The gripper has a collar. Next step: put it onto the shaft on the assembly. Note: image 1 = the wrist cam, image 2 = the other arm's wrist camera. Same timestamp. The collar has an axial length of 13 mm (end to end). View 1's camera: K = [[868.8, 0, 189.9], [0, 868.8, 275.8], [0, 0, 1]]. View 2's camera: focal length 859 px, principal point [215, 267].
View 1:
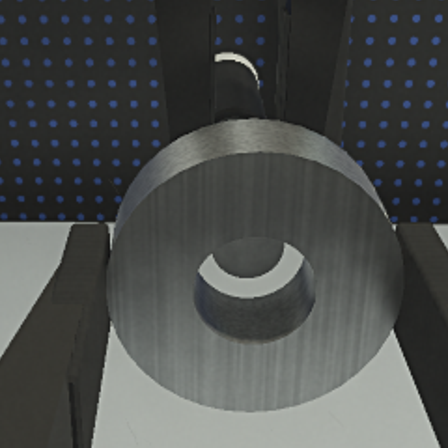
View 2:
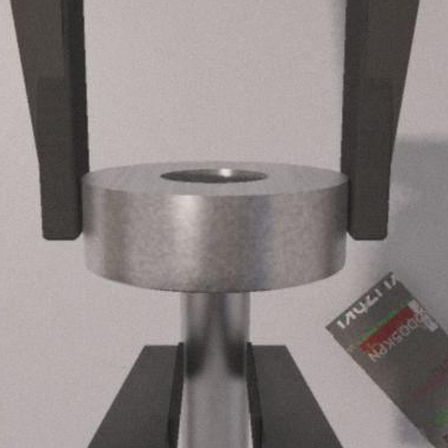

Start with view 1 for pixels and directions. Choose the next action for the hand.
It's lined up and straight, so guide it straight on.
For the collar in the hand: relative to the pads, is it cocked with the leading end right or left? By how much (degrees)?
0°
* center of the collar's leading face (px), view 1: [248, 248]
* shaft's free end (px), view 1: [247, 246]
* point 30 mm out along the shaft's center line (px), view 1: [262, 360]
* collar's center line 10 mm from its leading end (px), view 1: [253, 282]
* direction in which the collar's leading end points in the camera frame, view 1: [0.00, -0.48, 0.88]
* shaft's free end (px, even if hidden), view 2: [215, 272]
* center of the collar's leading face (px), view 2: [214, 260]
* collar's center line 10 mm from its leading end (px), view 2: [214, 194]
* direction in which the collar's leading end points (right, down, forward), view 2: [0.00, 0.97, 0.23]
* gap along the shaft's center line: 2 mm
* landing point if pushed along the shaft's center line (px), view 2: [214, 273]
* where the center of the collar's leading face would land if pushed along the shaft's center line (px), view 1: [248, 242]
